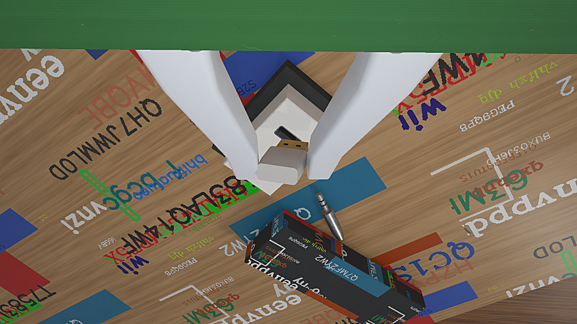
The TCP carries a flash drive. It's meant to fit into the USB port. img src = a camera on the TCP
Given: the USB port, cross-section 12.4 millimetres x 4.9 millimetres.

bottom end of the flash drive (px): [294, 145]
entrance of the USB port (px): [288, 137]
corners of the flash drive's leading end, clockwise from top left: [281, 138], [308, 142], [308, 151], [281, 148]
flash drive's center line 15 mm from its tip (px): [286, 158]
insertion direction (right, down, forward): [0.04, -0.56, 0.83]
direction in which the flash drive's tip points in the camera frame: [0.23, -0.39, 0.89]
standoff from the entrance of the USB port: 17.8 mm
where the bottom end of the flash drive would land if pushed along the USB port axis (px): [295, 124]
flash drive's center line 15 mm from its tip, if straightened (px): [293, 165]
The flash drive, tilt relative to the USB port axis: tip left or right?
right
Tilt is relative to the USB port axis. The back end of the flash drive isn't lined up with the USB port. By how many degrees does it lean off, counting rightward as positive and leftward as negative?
-12°
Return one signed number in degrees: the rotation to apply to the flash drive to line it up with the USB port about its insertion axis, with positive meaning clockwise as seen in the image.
39
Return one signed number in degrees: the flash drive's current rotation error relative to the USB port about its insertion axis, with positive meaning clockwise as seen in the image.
-39
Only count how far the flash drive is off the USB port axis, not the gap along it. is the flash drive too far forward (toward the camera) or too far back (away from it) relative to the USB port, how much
too far forward, 7.0 mm
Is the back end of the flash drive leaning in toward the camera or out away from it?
toward
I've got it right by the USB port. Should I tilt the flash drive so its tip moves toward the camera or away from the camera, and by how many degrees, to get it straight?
Tip toward the camera, 10°
